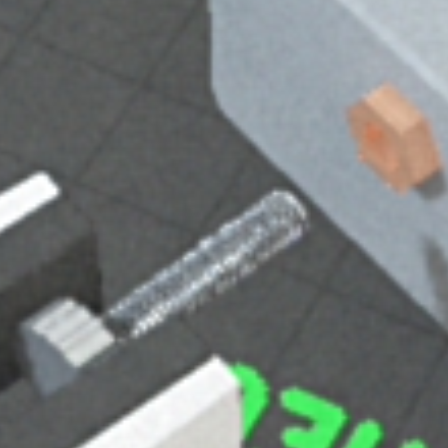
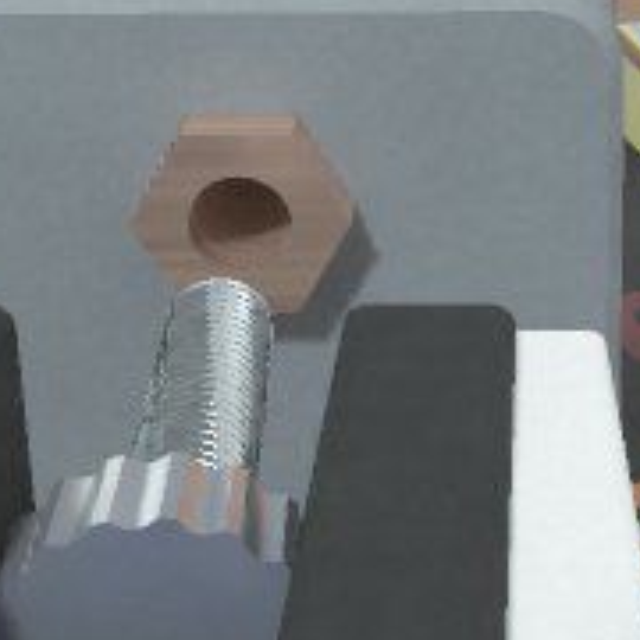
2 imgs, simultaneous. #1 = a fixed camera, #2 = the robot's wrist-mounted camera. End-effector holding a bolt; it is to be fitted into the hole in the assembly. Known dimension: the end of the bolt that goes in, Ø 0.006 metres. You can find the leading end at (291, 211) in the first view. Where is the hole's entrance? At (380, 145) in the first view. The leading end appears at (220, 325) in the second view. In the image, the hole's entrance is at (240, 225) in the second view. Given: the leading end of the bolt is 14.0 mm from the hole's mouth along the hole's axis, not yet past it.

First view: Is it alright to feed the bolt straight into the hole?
Not yet. Tilt the bolt's back end 4.0° away from the camera, pivoting on its leading end. Move the bolt 0.6 mm up in the image. Then push it straight in.
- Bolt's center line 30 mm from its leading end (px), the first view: (92, 353)
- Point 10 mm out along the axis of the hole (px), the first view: (314, 189)
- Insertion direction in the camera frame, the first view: [0.74, -0.50, 0.45]
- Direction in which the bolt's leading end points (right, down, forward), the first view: [0.69, -0.51, 0.51]
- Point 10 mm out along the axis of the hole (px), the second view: (218, 293)
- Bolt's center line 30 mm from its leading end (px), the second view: (166, 612)
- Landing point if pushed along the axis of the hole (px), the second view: (250, 226)
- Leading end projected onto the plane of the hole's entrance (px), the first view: (383, 149)
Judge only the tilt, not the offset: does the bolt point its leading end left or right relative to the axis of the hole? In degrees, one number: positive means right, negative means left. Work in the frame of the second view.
-2.4
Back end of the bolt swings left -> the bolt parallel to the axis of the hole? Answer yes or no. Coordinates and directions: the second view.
Yes
